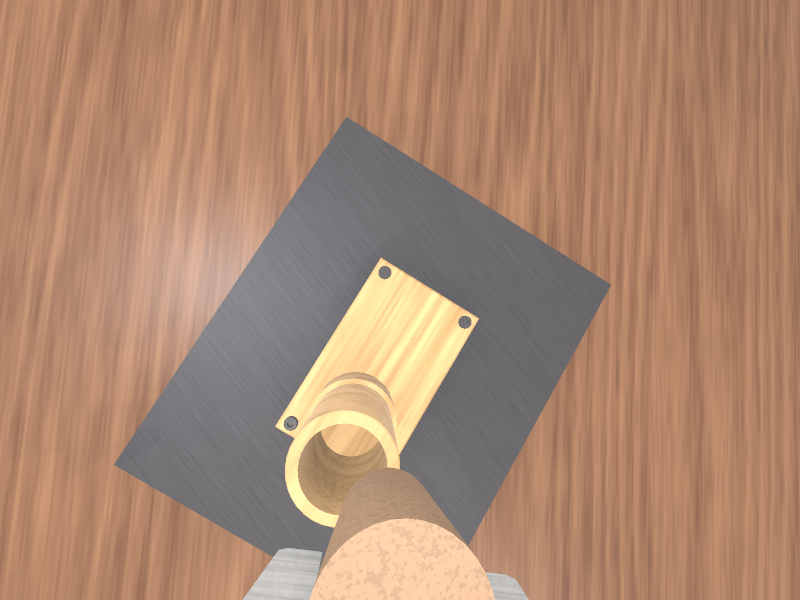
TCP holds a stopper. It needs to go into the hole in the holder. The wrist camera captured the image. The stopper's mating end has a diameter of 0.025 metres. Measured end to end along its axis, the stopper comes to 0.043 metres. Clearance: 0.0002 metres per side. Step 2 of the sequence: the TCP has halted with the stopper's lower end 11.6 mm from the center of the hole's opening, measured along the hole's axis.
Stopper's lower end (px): [387, 517]
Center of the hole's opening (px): [343, 469]
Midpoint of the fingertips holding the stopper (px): [396, 569]
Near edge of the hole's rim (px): [345, 423]
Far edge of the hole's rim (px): [340, 515]
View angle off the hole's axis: 23°
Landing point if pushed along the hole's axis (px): [385, 495]
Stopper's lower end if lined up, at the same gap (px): [339, 488]
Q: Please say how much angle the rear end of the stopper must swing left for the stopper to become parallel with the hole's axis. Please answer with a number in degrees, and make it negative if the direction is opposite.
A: 0
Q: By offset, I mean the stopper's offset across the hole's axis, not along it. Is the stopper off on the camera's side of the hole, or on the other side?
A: the other side
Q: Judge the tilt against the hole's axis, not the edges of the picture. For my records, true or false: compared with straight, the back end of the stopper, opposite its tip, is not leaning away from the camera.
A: True
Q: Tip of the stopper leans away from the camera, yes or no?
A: Yes
